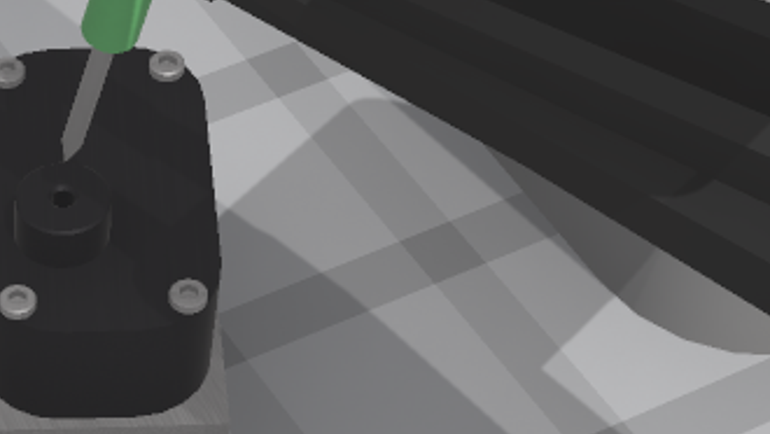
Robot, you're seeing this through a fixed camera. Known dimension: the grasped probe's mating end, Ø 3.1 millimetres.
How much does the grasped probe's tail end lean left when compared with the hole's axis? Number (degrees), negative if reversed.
-10
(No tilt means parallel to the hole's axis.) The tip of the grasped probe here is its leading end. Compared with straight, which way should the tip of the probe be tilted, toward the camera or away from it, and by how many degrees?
Toward the camera, 6°
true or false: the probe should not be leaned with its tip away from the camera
true
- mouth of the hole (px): (63,196)
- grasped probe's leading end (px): (65,159)
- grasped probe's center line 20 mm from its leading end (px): (95,73)
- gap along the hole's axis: 8.3 mm
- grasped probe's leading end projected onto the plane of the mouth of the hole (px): (64,198)
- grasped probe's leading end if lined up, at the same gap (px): (64,158)
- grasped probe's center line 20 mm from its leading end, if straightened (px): (69,61)
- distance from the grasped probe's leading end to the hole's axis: 0.4 mm
